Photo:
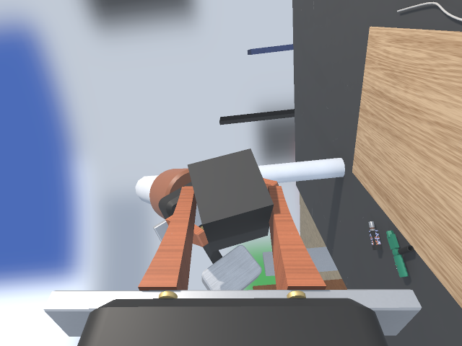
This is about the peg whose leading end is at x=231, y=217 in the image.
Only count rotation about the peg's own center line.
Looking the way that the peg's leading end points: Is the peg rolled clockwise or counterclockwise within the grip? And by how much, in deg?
counterclockwise, 16°
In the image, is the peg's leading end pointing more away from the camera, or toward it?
away
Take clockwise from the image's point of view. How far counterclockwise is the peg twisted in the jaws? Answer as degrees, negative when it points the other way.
16
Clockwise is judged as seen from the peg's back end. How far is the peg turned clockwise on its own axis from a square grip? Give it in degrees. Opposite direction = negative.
-16
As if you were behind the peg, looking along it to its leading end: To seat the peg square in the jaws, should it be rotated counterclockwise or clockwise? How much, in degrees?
clockwise, 16°
